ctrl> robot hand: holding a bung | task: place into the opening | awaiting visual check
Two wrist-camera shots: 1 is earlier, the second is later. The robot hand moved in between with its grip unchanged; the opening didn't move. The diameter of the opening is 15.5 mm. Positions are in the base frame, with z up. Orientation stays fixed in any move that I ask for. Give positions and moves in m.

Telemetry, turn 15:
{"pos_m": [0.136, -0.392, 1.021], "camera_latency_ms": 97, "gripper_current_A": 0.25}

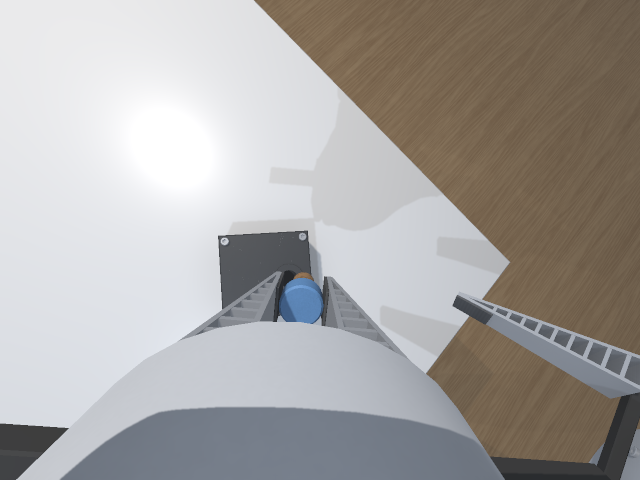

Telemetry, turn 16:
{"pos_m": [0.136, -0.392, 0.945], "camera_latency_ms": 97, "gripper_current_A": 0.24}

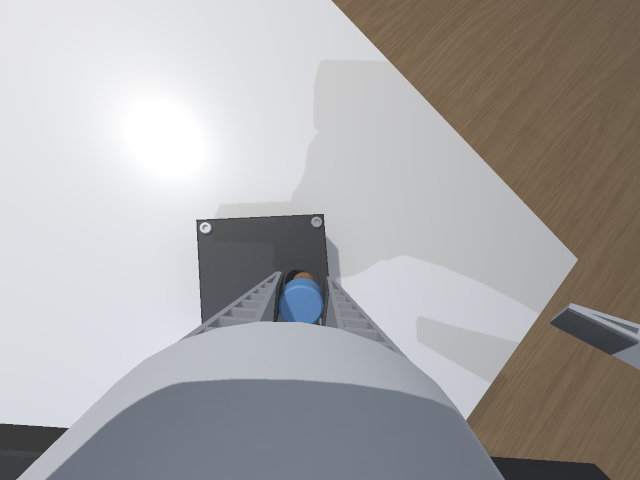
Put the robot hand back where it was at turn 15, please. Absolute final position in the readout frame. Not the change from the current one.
[0.136, -0.392, 1.021]

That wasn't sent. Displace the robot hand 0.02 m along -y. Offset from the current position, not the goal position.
[0.000, -0.020, 0.000]
